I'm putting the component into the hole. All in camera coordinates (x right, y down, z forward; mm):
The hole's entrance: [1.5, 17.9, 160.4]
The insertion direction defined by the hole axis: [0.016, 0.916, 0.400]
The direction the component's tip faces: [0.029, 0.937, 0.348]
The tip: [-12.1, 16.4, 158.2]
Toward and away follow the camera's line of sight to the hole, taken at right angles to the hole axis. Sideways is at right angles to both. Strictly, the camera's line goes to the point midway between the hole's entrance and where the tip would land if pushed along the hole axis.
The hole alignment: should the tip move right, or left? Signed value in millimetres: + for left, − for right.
-14
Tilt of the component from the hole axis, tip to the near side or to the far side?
near side
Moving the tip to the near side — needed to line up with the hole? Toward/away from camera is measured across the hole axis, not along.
no
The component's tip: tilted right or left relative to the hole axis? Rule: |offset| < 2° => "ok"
ok
